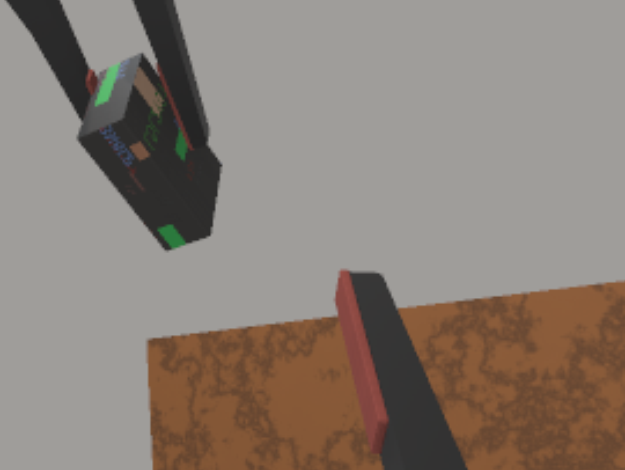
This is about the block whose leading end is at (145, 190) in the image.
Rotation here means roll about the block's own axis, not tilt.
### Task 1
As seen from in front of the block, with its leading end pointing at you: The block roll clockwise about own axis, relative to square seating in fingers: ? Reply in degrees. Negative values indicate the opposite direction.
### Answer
-13
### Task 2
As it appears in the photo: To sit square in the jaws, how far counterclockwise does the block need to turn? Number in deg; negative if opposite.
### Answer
-13
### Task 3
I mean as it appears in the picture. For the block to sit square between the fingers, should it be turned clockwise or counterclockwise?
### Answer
Clockwise
